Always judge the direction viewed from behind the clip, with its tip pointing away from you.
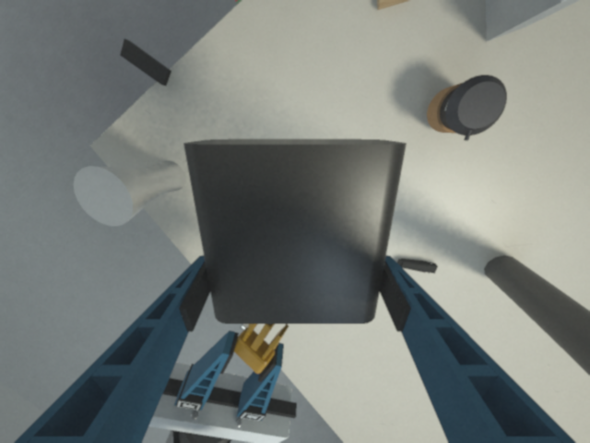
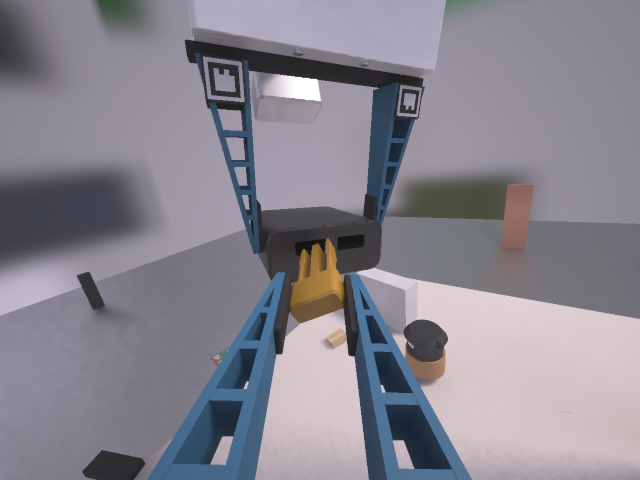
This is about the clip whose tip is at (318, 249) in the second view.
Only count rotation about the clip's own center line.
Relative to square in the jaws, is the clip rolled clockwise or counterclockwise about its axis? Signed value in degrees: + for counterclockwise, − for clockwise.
29

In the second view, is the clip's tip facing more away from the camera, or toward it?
away
